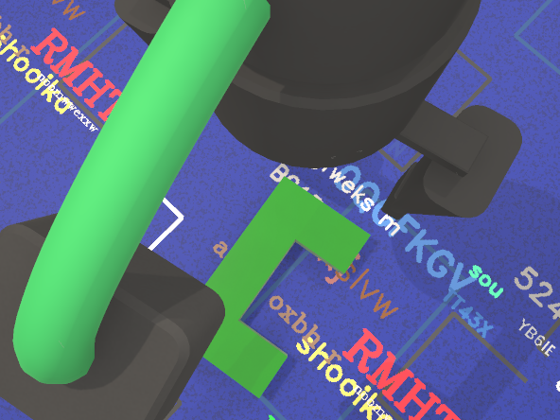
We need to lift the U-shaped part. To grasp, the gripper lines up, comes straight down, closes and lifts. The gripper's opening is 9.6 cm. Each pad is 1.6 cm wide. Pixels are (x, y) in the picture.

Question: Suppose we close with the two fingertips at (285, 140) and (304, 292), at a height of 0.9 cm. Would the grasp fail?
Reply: No
